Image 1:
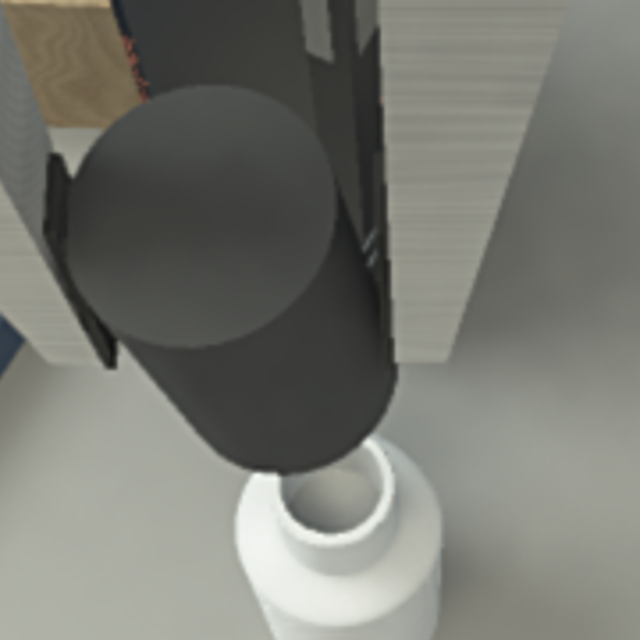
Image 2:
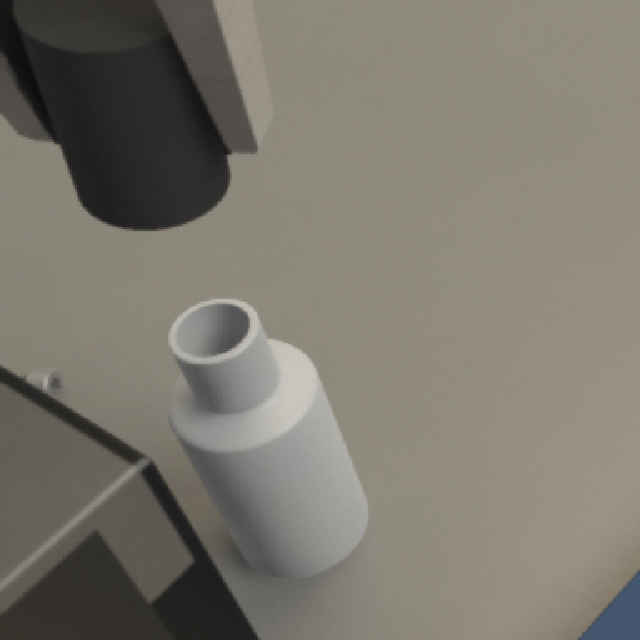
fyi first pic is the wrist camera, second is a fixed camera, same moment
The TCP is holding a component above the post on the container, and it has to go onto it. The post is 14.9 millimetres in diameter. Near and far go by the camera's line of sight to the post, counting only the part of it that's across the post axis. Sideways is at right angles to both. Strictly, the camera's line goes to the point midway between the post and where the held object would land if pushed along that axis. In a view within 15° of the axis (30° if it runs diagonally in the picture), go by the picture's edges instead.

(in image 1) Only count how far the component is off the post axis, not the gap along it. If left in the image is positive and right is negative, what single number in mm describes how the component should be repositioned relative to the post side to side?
-1.9 mm
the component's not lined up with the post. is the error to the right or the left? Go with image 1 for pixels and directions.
to the left
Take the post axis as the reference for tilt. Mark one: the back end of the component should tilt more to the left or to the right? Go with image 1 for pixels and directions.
right
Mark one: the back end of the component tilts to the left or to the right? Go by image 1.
left
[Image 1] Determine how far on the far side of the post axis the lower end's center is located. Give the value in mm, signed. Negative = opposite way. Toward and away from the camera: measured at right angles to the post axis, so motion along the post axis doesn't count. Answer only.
0.8
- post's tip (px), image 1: (331, 483)
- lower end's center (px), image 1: (289, 369)
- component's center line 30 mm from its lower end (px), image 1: (199, 216)
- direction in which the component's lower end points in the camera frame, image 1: [0.13, 0.18, 0.97]
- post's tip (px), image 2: (213, 329)
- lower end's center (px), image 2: (155, 181)
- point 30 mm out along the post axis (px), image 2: (149, 193)
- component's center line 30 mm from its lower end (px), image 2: (105, 4)
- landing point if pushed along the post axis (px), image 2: (224, 332)
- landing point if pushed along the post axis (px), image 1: (313, 480)
